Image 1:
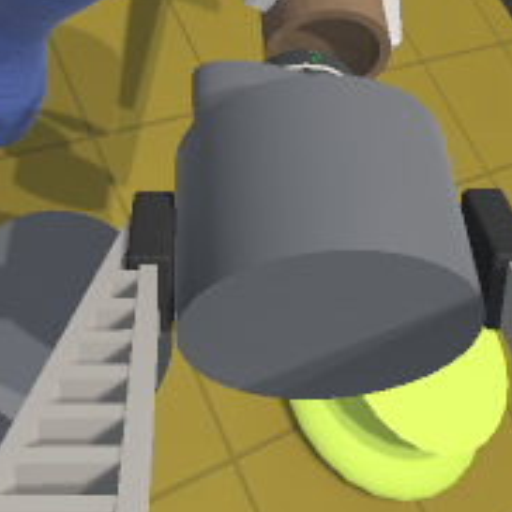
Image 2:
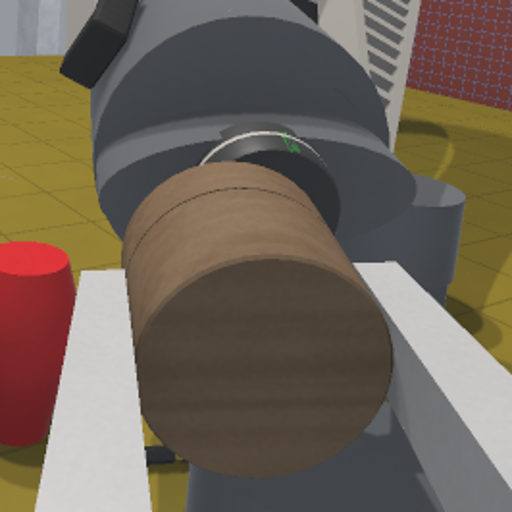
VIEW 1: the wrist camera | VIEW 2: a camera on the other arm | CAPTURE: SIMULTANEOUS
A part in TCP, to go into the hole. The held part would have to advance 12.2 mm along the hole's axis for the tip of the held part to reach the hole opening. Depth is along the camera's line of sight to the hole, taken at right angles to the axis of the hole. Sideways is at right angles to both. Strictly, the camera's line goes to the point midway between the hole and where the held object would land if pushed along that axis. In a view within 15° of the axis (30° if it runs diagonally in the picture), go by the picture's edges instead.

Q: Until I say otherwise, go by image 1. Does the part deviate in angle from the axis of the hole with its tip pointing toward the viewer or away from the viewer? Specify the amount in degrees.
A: 0.7 degrees away
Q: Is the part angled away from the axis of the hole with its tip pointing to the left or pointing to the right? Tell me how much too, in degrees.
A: 0.7 degrees left
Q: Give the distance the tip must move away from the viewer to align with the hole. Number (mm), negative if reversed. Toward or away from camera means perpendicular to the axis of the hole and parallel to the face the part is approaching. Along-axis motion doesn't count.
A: +5
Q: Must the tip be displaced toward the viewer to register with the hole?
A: No
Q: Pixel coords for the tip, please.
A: (298, 85)
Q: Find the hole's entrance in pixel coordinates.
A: (327, 55)
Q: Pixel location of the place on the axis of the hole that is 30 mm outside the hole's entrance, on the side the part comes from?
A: (343, 167)
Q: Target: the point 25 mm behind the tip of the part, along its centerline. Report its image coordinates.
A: (310, 184)
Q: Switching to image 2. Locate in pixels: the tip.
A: (267, 216)
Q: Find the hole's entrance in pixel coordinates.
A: (224, 257)
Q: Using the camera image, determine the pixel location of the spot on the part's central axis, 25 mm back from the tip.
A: (236, 149)
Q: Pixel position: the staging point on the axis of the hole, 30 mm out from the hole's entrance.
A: (193, 167)
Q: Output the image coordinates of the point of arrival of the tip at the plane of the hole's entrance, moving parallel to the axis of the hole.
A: (288, 258)
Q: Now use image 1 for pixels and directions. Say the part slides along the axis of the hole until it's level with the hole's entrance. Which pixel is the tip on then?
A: (293, 42)
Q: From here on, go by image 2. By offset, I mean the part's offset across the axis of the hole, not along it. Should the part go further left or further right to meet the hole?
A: left
